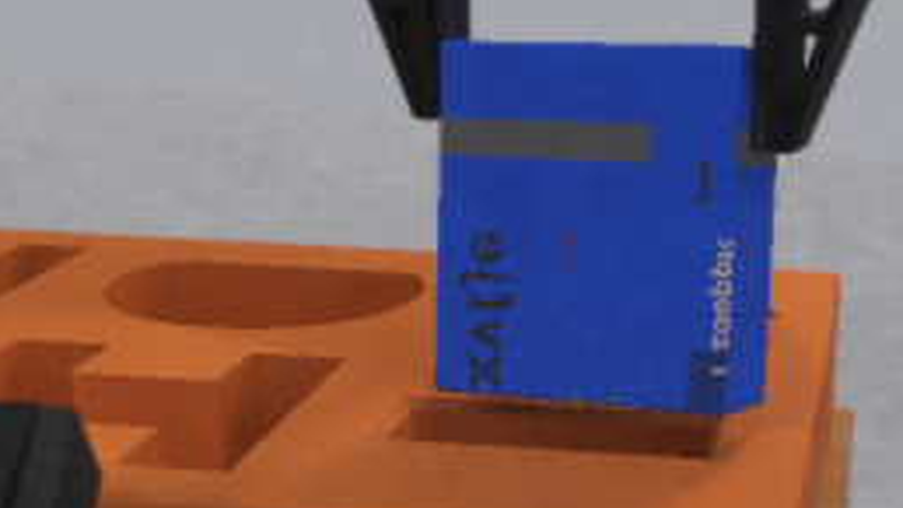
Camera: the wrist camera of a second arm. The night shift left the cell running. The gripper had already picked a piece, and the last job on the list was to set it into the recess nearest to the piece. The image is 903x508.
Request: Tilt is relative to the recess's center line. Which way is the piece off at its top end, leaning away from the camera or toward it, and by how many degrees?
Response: Away from the camera, 10.6°

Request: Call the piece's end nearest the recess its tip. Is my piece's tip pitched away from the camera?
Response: No.

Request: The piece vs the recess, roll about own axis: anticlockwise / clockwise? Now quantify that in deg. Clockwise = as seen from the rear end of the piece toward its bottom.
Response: 15.0° clockwise

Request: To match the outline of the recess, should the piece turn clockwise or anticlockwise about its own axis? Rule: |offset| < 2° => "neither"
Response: anticlockwise

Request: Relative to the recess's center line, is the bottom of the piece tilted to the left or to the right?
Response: left

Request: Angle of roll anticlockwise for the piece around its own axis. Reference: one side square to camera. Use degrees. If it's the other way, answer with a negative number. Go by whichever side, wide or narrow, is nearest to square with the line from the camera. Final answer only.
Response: -24.0

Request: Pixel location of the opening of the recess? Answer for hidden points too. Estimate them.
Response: (551, 426)

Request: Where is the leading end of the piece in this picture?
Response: (599, 398)

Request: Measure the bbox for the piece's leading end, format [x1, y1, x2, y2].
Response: [434, 381, 764, 417]

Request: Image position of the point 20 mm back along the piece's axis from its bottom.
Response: (604, 241)

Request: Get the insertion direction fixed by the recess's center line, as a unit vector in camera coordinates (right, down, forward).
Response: [-0.02, 0.94, 0.35]

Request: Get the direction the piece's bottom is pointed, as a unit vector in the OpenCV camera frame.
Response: [-0.04, 0.98, 0.17]

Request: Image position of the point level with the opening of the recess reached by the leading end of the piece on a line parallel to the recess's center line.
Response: (598, 428)
